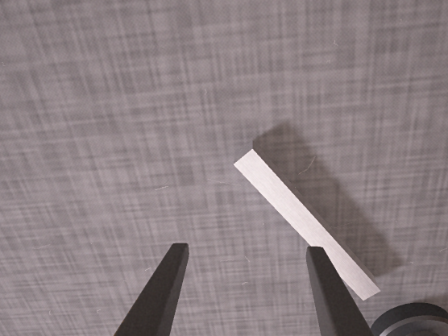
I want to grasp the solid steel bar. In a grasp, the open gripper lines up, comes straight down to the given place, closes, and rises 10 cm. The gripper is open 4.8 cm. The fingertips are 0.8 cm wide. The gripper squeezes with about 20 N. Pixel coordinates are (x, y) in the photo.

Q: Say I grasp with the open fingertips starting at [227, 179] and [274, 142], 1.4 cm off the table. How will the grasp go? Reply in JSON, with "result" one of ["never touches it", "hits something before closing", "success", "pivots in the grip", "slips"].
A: {"result": "pivots in the grip"}
